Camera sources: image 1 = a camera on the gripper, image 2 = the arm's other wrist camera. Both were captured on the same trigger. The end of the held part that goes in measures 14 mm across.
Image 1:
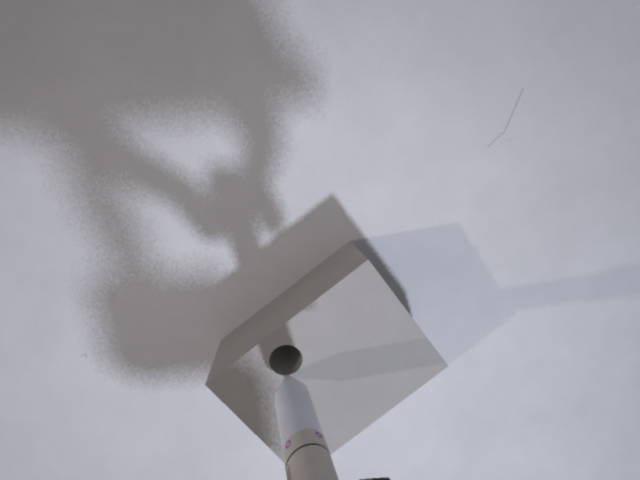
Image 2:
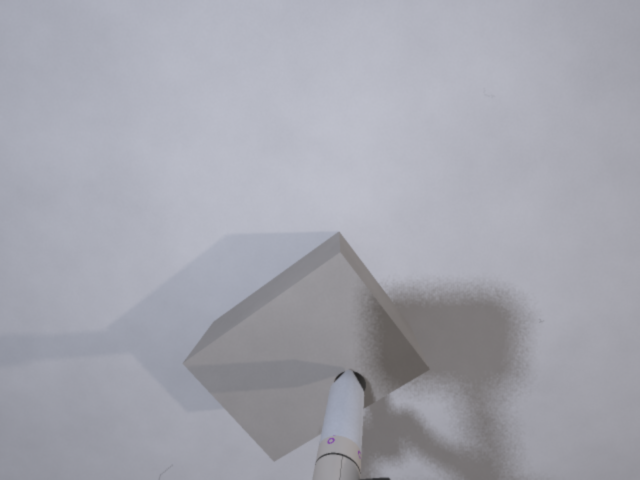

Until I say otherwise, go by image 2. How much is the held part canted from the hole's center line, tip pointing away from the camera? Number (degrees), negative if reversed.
-1
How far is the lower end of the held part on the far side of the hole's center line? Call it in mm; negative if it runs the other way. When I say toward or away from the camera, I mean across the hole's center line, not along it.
-8
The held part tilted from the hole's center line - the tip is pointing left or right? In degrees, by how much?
7 degrees right
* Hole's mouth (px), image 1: (285, 360)
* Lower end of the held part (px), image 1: (287, 378)
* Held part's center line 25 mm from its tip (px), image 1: (297, 417)
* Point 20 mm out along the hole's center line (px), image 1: (286, 389)
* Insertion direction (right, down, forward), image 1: [-0.12, -0.19, 0.97]
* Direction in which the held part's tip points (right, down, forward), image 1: [-0.24, -0.15, 0.96]
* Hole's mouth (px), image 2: (349, 384)
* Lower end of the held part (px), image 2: (349, 373)
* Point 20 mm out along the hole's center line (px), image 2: (352, 419)
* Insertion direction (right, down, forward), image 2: [0.04, -0.24, 0.97]
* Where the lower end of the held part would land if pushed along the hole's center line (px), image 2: (349, 370)
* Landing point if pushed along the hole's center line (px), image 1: (287, 375)
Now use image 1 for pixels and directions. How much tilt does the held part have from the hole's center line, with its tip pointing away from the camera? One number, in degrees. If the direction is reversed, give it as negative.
2
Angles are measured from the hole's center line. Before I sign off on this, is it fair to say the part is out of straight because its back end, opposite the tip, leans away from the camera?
No
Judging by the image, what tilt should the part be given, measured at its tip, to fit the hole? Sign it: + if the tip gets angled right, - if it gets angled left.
7°
